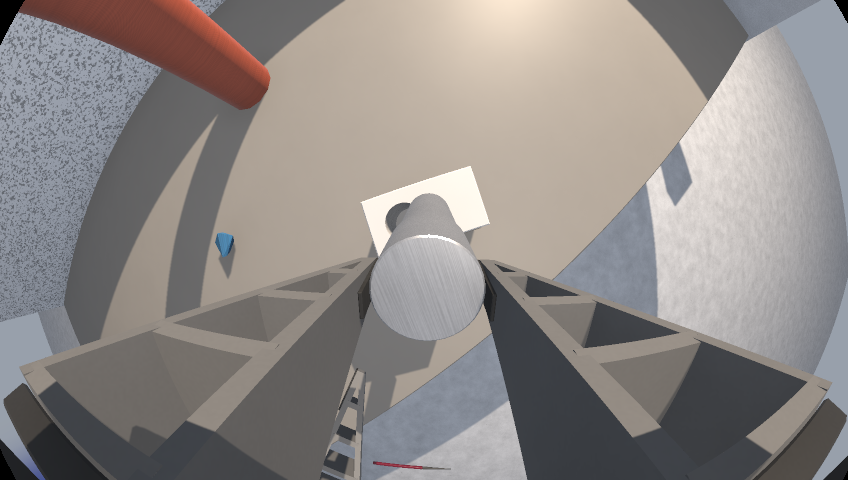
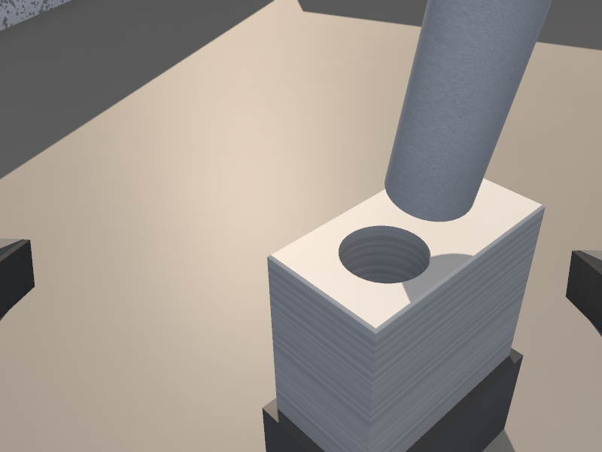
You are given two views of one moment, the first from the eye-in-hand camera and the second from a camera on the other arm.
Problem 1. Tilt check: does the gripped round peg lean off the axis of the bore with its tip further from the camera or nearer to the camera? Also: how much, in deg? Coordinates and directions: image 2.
further, 9 deg
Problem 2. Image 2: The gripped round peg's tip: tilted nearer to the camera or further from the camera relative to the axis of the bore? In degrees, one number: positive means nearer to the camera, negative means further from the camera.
-9
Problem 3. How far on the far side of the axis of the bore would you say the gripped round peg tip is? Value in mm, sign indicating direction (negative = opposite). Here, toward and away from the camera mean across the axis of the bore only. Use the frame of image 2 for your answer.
14
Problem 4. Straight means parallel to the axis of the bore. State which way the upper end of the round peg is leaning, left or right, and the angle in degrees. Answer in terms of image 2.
Right, 8 degrees
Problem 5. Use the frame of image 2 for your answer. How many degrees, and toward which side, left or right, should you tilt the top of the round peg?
8 degrees, left
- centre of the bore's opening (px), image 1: (404, 222)
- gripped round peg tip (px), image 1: (428, 214)
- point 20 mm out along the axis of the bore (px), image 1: (401, 221)
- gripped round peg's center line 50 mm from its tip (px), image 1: (428, 230)
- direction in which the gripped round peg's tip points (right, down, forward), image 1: [0.00, -0.27, 0.96]
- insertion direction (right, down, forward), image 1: [0.02, -0.06, 1.00]
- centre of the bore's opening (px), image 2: (384, 252)
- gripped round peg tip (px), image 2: (429, 188)
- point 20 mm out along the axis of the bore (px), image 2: (388, 198)
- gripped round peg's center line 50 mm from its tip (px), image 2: (474, 45)
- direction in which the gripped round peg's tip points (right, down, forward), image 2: [-0.09, 0.69, 0.72]
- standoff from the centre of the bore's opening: 15 mm
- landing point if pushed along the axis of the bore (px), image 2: (424, 229)
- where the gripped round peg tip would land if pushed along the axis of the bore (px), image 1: (429, 215)
